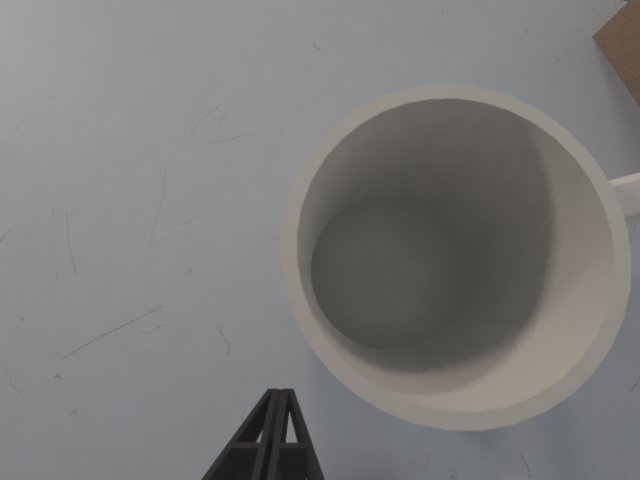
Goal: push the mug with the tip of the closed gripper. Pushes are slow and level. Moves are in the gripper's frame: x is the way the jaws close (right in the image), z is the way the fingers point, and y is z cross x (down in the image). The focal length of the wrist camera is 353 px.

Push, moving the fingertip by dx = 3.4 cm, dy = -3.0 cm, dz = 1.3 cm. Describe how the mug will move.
It slides along with almost no turn.
